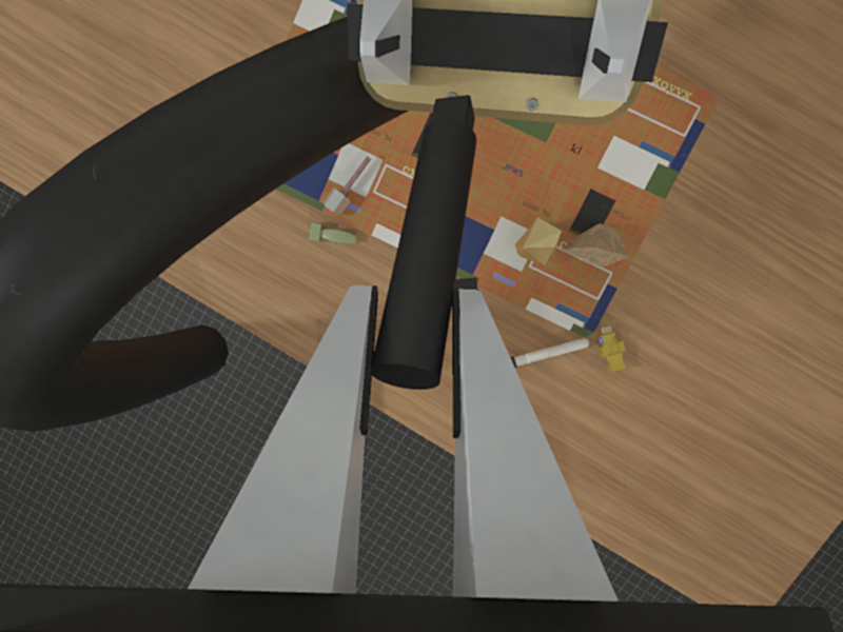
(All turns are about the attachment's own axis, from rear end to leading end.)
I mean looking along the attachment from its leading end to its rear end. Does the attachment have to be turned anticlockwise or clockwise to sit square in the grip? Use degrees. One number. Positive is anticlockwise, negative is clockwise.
17
